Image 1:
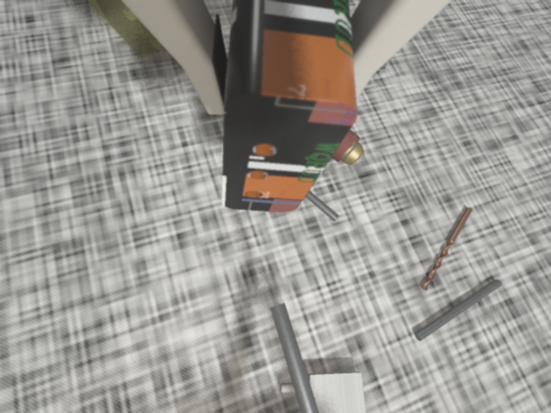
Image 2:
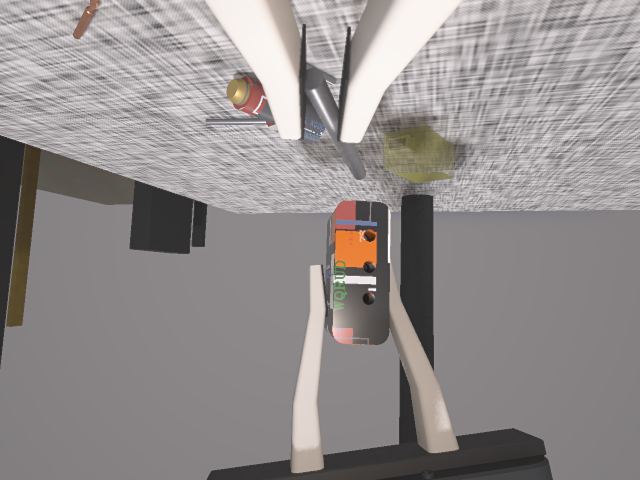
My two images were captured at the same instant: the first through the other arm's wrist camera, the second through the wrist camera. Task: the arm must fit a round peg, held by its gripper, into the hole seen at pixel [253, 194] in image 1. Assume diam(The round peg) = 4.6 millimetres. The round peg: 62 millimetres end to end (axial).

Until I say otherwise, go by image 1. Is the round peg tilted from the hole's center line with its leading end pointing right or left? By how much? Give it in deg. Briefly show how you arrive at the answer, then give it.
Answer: Leading end at (277, 305)
20 mm back along its center line: (299, 377)
If it were straight, that would be at (276, 381)
The difference has a component of 23.5 px right
At about 3.66 px/mm, that's 23.5 / 3.66 = 6.4 mm
Its rear end leans asin(6.4 / 20) = 19° that way, so its leading end points left
So: 19° left
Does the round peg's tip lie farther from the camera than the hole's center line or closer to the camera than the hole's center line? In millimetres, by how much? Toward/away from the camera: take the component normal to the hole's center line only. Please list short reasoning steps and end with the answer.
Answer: Image 1: leading end at (277, 305), hole at (253, 194)
Image 2: leading end at (359, 173), hole at (369, 235)
Let g be the gap along the axis, d the offset away from image 1's camera, and s the offset to the right in image 1
s ≈ 7.5 mm
In image 1 it looks 31.9 mm out along the axis: 0.93 g + 0.36 d - 0.02 s = 31.9
In image 2 it looks -19.7 mm across the axis (down is positive): -0.89 d - 0.45 s = -19.7
Solving: g = 27.4 mm, d = 18.3 mm
So: 18.3 mm farther
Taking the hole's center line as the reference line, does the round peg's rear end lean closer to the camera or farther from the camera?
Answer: Farther
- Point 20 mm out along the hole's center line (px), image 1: (250, 269)
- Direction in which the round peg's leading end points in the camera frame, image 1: [-0.30, -0.91, 0.27]
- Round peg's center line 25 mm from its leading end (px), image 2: (346, 147)
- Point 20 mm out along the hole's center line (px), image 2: (381, 228)
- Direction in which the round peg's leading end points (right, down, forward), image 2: [0.25, 0.15, 0.96]
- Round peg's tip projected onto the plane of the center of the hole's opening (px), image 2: (347, 192)
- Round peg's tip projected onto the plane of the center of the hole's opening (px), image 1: (278, 215)
